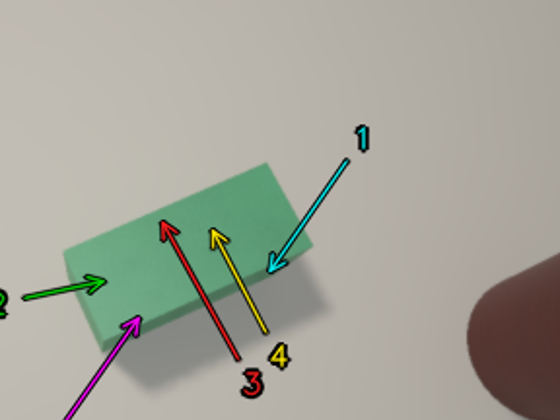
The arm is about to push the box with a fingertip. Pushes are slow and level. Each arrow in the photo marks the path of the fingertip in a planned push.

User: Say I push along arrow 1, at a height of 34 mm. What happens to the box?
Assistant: It slides, and turns clockwise by about 20° (seen from above).
